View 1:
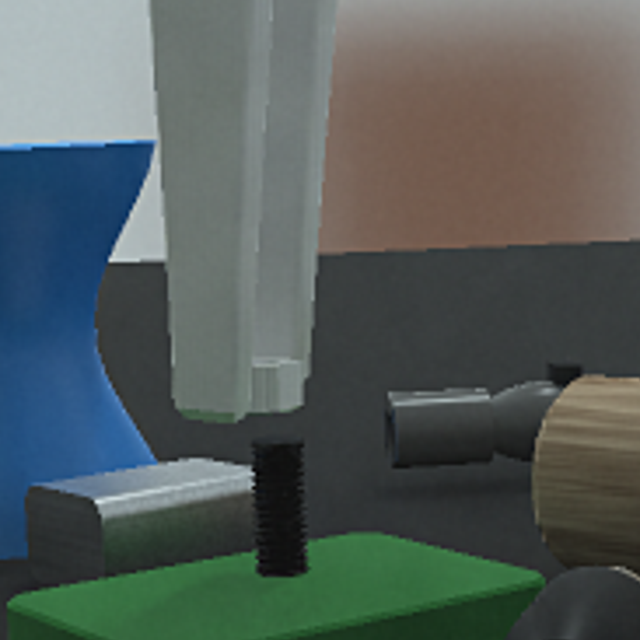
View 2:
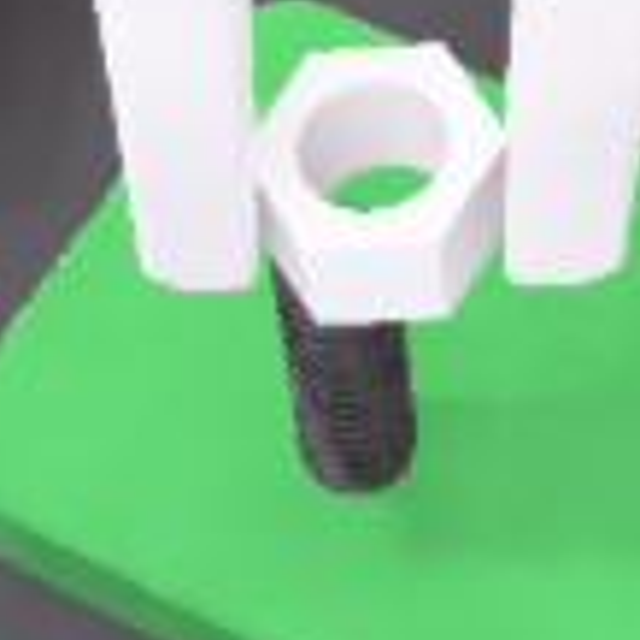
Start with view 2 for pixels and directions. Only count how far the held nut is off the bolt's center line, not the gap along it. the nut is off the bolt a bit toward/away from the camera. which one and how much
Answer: toward, 2.5 mm
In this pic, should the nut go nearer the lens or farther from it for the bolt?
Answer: Farther
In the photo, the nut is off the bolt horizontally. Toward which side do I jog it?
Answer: The left side
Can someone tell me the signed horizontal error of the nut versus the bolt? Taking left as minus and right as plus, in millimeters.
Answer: +3.2 mm
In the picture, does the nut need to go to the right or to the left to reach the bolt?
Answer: It needs to go to the left.
